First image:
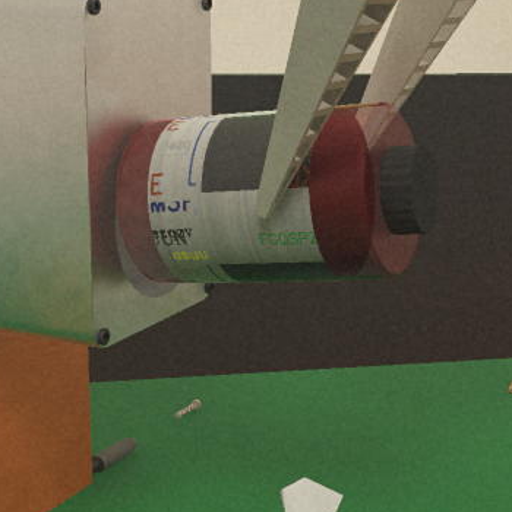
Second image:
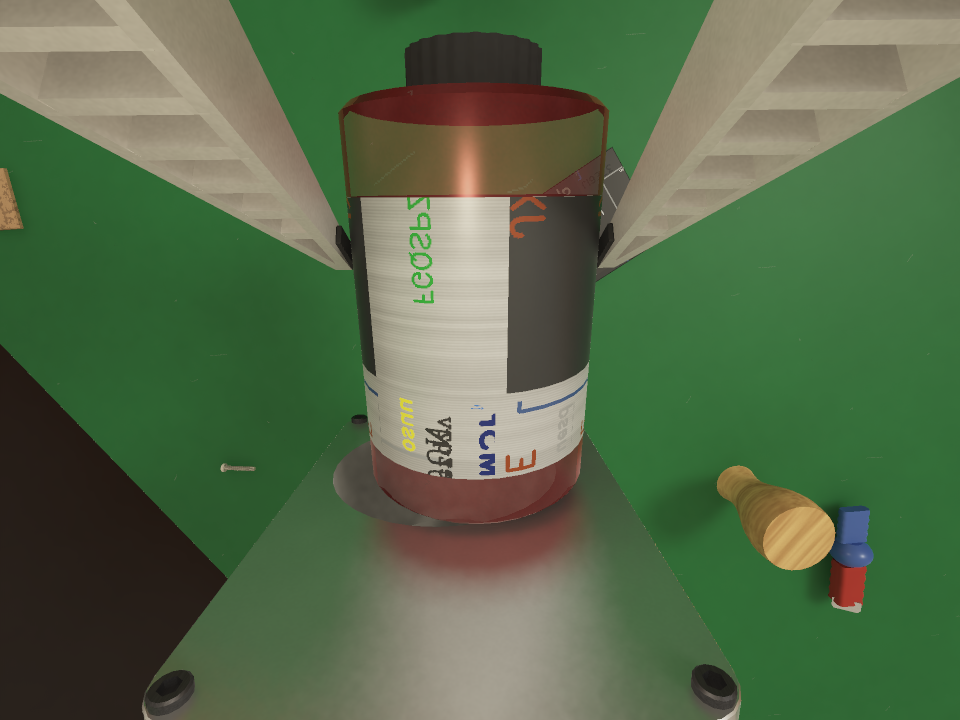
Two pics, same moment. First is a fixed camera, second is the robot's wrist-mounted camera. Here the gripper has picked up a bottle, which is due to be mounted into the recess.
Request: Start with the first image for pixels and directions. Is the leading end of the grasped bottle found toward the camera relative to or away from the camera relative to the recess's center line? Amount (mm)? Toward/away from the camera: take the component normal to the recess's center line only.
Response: Toward, 11.2 mm
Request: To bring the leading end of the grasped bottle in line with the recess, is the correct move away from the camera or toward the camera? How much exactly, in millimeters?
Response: Away, 11.2 mm
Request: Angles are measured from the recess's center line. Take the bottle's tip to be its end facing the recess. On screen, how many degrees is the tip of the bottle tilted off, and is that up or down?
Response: 7°, down
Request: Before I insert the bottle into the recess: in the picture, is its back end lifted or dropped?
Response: Lifted
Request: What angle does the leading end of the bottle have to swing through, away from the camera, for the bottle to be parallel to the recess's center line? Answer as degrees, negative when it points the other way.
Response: -2
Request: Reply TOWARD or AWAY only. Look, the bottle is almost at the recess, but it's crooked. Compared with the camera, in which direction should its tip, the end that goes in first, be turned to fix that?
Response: TOWARD
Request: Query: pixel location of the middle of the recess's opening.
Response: (162, 209)
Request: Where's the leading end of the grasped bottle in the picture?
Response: (158, 202)
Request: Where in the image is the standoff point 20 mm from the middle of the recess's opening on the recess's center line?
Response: (205, 213)
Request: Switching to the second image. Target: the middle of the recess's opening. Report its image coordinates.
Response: (446, 463)
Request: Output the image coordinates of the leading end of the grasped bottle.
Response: (476, 459)
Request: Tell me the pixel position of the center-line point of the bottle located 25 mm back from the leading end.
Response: (476, 388)
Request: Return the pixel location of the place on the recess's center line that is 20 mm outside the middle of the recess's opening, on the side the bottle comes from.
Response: (444, 407)
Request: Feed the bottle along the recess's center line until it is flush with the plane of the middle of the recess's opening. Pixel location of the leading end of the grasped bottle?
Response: (476, 470)
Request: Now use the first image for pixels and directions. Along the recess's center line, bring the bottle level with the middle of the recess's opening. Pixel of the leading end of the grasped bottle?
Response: (149, 201)
